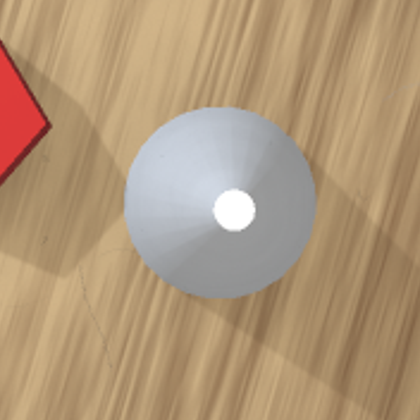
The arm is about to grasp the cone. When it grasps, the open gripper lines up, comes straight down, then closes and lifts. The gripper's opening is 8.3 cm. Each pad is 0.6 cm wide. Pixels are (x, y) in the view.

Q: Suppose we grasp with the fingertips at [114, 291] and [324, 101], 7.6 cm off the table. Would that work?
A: Yes.
